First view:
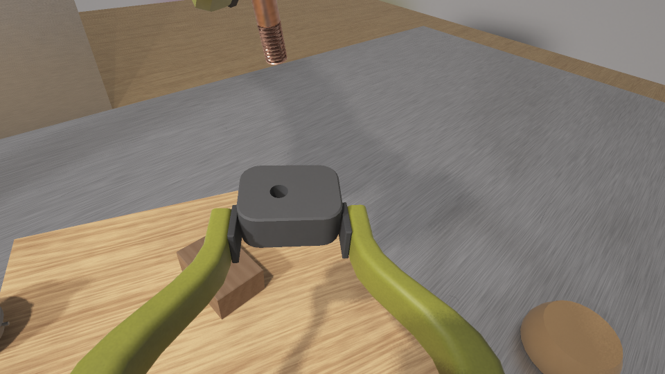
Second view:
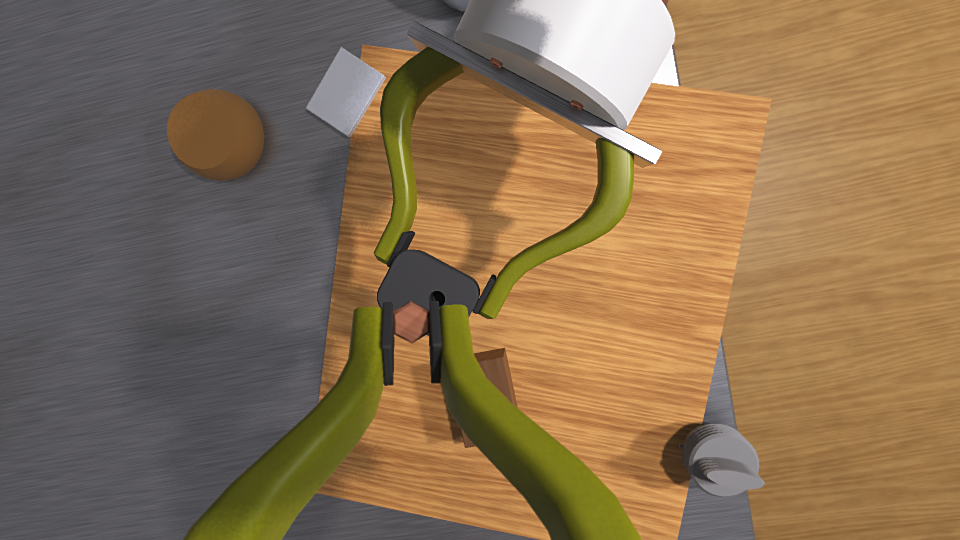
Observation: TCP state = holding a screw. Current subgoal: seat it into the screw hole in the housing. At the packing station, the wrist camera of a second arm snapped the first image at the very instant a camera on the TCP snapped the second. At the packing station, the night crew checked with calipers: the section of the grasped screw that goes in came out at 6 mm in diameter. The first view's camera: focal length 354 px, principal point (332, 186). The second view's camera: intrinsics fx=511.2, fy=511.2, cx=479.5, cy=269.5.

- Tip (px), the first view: (276, 59)
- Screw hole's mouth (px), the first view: (279, 191)
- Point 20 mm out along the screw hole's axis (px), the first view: (276, 148)
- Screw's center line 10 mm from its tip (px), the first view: (268, 22)
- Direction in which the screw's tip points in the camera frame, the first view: [0.07, 0.62, 0.78]
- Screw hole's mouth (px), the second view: (436, 299)
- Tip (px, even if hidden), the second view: (411, 314)
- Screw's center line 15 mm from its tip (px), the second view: (411, 319)
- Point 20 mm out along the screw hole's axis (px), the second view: (429, 303)
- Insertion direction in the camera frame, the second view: [0.04, -0.03, 1.00]
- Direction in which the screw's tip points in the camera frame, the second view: [-0.13, -0.01, 0.99]
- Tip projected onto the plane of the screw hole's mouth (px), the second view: (433, 300)
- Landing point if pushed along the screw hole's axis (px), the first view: (281, 189)
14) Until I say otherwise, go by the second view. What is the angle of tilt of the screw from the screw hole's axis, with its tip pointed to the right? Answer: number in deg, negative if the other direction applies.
-10.2
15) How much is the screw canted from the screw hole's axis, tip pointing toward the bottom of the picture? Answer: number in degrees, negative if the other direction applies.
0.7
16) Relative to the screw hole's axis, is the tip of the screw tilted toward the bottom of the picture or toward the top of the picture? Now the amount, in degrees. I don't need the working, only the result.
0.7 deg down
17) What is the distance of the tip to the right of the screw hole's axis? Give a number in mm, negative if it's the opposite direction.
-1
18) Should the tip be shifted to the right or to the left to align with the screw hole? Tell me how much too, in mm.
1 mm right
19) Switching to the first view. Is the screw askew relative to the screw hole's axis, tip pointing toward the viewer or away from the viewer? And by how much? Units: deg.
5.1 deg away
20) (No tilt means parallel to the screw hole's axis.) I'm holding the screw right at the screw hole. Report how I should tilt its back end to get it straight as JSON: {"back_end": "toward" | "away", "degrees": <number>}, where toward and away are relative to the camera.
{"back_end": "away", "degrees": 5.1}
